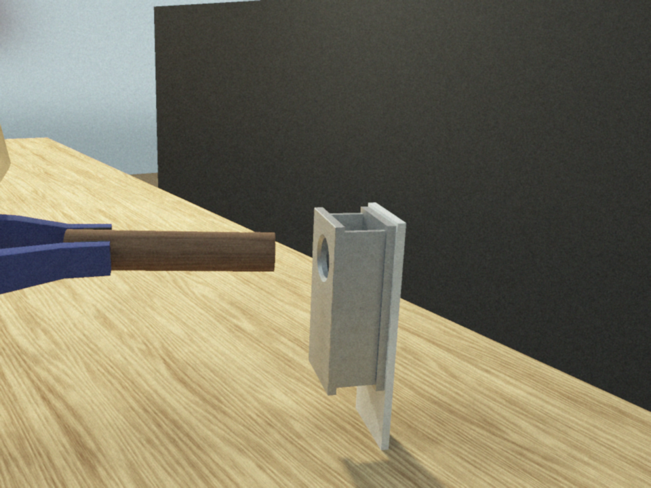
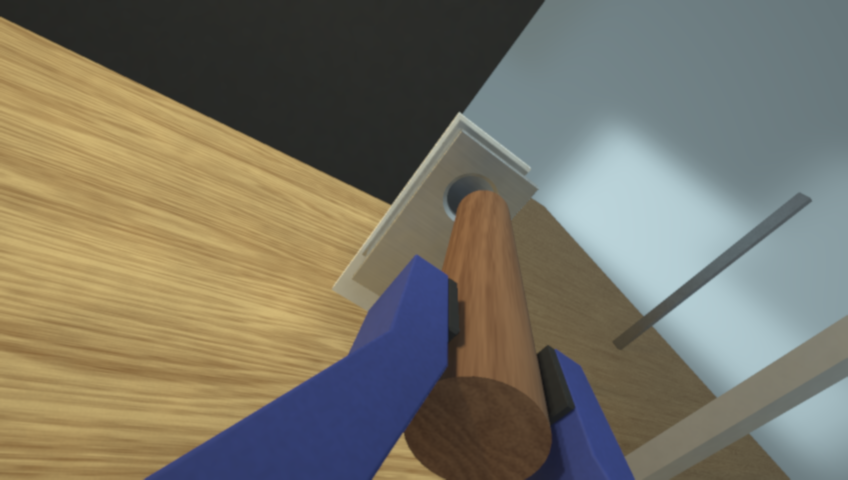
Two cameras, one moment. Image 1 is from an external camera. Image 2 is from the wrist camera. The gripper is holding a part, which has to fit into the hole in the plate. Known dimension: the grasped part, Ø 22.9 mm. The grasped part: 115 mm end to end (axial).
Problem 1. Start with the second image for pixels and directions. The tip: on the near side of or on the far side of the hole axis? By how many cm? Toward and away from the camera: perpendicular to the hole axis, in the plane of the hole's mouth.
Near side, 0.27 cm
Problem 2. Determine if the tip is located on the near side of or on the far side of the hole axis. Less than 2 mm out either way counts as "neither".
Near side
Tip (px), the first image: (274, 252)
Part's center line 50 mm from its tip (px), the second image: (481, 263)
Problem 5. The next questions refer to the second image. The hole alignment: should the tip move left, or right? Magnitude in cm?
Left, 0.42 cm
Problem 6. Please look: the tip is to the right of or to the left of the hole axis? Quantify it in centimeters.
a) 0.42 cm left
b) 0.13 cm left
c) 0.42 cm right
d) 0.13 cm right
c
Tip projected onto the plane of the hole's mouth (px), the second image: (478, 193)
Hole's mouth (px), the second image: (470, 200)
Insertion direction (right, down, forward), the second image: [0.06, -0.43, 0.90]
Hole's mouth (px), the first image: (322, 258)
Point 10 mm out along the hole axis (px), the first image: (306, 258)
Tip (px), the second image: (482, 216)
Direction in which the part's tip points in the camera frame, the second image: [0.15, -0.36, 0.92]
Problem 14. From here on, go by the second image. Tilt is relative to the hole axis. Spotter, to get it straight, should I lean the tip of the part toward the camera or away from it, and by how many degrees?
Toward the camera, 5.7°
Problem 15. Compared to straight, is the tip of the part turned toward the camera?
No
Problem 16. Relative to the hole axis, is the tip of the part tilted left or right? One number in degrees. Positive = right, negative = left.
+4.3
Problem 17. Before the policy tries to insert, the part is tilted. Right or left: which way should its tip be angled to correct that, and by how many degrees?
Left, 4.3 degrees
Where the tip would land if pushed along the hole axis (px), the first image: (323, 250)
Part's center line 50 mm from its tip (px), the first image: (186, 251)
